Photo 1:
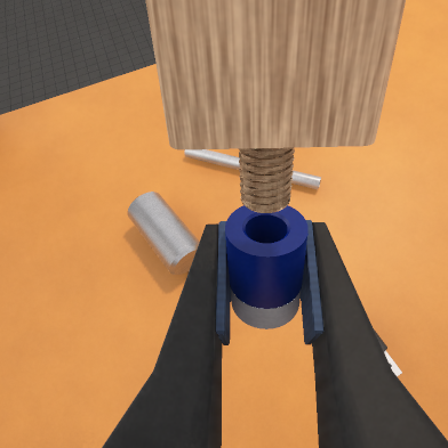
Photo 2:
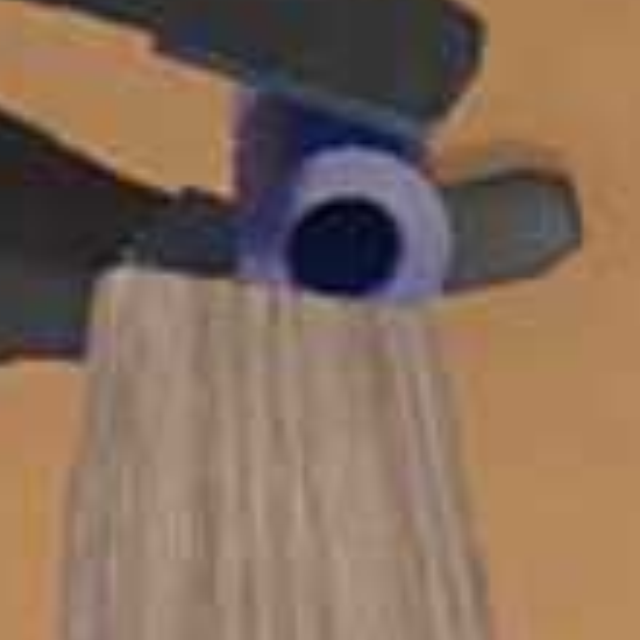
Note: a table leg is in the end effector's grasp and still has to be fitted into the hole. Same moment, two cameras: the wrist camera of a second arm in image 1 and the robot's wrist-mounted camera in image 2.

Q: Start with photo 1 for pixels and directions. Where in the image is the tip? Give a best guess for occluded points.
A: (265, 198)
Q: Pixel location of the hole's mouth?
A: (266, 226)
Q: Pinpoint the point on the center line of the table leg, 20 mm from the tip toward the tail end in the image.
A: (267, 67)
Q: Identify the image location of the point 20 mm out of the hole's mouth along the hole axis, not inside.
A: (267, 138)
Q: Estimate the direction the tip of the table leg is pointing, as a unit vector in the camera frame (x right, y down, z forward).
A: [0.03, 0.78, 0.62]
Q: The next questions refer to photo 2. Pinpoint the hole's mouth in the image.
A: (344, 253)
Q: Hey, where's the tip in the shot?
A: (232, 323)
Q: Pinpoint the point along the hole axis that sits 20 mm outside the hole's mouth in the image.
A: (366, 389)
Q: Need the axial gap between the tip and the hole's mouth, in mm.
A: 15 mm
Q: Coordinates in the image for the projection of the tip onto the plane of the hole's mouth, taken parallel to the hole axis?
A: (225, 227)
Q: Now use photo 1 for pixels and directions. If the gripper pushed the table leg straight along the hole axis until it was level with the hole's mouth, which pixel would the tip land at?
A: (264, 262)
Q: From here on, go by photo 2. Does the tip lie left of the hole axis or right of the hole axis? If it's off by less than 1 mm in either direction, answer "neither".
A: left
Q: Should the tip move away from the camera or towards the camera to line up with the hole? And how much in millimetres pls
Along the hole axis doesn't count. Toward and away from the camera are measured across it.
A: away, 4 mm
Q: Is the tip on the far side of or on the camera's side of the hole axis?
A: camera's side
